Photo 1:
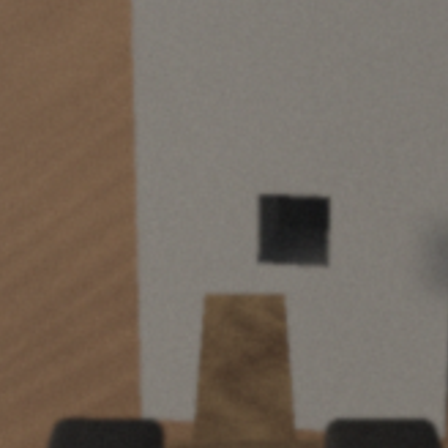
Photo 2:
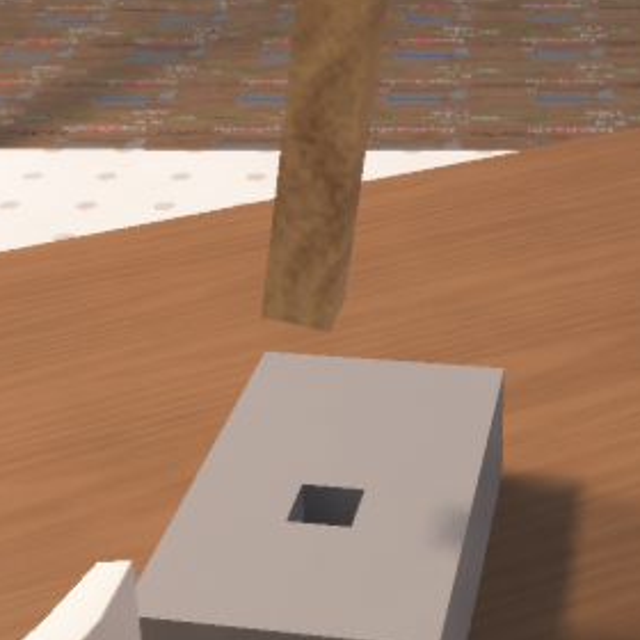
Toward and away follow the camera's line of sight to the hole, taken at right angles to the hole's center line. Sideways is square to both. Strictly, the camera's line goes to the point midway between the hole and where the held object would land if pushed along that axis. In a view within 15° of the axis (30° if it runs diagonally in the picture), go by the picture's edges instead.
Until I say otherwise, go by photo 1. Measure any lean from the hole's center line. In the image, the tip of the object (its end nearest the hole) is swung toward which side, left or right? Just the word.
left
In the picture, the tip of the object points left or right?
left
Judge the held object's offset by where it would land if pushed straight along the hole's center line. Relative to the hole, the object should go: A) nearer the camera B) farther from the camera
A
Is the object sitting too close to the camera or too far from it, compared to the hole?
Too far
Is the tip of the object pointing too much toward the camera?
No
